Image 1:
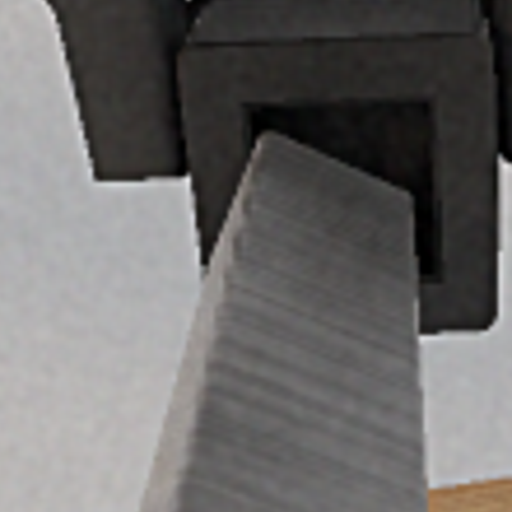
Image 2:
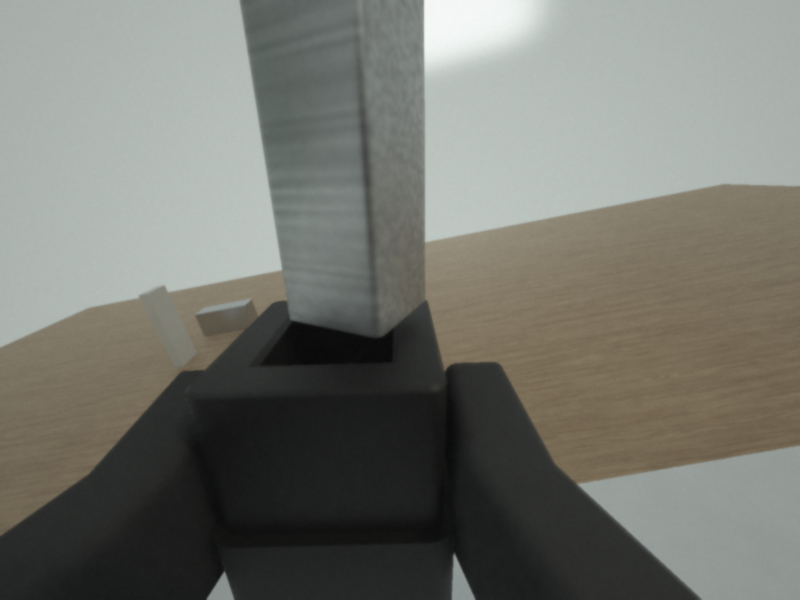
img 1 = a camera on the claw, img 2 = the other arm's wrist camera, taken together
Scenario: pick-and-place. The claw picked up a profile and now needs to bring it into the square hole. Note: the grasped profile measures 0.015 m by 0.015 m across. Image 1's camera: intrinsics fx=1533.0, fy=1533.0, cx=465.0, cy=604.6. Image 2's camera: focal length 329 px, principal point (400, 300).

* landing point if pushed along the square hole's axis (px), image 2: (362, 322)
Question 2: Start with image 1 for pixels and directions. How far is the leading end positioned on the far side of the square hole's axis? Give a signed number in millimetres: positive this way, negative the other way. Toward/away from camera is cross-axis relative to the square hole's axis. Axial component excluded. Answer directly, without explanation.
3.4
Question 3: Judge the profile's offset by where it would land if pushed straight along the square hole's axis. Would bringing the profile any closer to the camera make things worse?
No
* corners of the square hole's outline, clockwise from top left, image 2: (295, 311), (394, 308), (392, 359), (256, 363)
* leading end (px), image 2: (361, 308)
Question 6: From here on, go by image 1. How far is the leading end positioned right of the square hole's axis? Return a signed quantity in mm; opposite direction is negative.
-2.9
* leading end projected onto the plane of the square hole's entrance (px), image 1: (310, 227)
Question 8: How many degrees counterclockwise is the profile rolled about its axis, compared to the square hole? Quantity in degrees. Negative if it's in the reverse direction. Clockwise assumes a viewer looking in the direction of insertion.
-27
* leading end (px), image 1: (309, 236)
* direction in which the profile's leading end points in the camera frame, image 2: [0.03, 0.94, 0.35]
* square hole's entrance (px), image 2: (336, 331)
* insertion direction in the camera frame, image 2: [0.03, 0.94, 0.35]
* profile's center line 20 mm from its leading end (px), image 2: (350, 162)
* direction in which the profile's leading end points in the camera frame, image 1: [-0.05, -0.53, 0.85]
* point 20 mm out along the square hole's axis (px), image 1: (340, 271)
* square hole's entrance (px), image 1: (345, 196)
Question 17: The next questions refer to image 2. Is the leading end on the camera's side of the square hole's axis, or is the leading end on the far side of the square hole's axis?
far side
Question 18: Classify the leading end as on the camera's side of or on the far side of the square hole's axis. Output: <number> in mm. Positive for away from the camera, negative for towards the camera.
2.2
